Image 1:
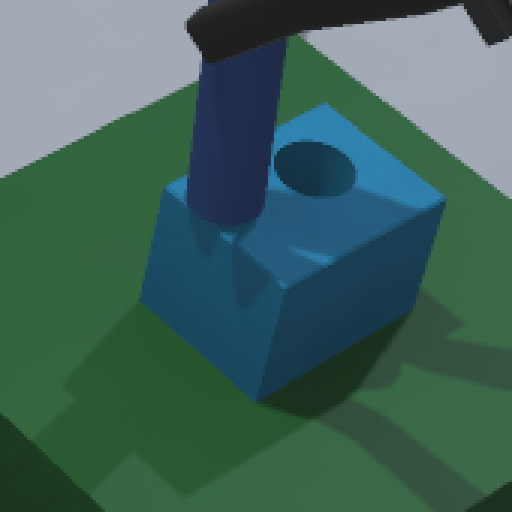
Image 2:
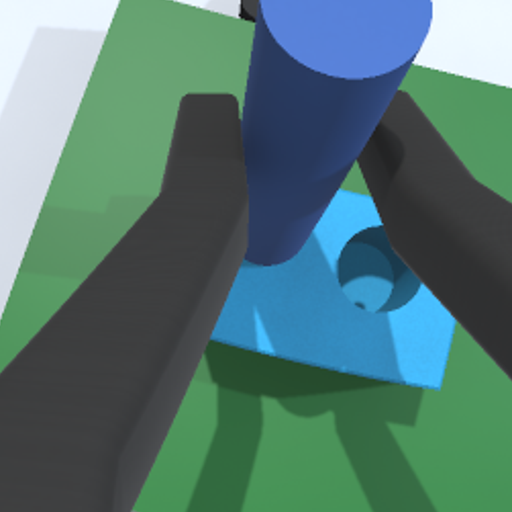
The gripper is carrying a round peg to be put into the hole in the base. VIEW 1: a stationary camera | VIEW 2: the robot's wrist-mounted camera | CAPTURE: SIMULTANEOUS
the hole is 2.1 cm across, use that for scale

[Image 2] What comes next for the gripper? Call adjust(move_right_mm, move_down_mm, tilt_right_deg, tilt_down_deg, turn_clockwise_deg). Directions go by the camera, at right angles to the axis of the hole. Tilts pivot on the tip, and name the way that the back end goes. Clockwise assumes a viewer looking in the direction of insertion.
adjust(26.7, 11.2, 0, 5, 0)

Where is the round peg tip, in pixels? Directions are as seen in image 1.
(224, 199)

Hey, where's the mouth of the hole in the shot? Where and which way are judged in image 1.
(315, 168)

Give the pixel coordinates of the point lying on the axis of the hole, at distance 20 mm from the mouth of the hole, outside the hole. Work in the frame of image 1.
(331, 107)

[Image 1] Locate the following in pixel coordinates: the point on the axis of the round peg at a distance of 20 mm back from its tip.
(233, 134)

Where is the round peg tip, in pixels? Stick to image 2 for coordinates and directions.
(267, 225)

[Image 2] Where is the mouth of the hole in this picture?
(381, 268)

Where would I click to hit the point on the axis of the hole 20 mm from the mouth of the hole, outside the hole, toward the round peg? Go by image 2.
(403, 259)

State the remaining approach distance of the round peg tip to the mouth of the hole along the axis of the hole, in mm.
2 mm

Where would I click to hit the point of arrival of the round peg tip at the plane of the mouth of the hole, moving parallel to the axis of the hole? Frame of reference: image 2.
(266, 226)

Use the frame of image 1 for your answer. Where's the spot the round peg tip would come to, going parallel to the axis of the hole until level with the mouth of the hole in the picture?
(223, 205)

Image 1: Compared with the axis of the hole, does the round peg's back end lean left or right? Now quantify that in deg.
4.7° left

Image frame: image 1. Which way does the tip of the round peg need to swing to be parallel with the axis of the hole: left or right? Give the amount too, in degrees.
4.7° left
